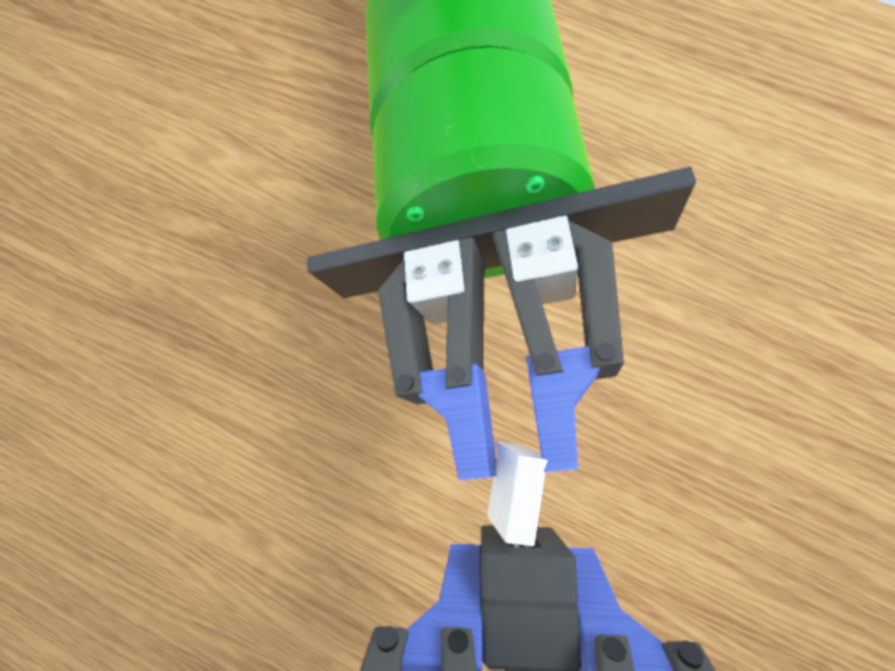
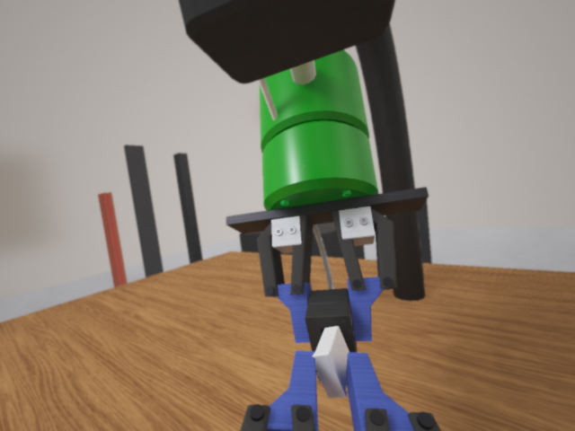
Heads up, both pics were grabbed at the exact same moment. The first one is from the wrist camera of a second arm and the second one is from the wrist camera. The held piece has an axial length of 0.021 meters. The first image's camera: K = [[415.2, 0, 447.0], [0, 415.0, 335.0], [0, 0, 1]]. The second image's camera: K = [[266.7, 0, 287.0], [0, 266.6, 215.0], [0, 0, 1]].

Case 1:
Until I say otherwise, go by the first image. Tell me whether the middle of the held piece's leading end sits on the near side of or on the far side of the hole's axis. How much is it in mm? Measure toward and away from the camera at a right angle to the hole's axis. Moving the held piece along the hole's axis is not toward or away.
near side, 2.5 mm

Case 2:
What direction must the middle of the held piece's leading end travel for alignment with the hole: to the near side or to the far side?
far side

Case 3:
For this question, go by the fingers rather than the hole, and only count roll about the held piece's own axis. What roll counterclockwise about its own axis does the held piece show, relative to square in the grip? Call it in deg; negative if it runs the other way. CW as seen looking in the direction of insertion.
23.9

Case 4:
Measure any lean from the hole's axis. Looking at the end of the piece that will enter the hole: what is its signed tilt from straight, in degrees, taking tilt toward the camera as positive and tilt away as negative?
-6.5°

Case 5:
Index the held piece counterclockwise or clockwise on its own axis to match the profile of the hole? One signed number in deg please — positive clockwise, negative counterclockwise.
14.2
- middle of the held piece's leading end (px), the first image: [508, 530]
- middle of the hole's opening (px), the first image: [521, 538]
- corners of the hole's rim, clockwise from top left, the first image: [504, 530], [532, 531], [542, 548], [508, 546]
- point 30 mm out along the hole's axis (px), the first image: [518, 424]
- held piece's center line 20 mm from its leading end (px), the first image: [520, 454]
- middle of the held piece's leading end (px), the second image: [338, 343]
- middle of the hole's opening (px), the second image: [331, 343]
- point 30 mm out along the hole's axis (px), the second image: [329, 402]
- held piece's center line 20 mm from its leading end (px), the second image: [328, 374]
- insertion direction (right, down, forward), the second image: [0.18, -0.32, 0.93]
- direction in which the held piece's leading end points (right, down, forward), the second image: [0.37, -0.22, 0.90]
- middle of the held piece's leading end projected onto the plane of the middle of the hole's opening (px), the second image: [338, 339]
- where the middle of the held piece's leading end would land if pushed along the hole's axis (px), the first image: [508, 539]

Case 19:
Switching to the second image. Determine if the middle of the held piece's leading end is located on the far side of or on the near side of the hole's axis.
near side

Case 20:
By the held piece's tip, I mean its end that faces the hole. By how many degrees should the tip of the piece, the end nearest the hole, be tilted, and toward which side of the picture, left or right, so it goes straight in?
10.9° to the left

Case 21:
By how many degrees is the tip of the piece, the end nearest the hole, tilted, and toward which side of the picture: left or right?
10.9° to the right
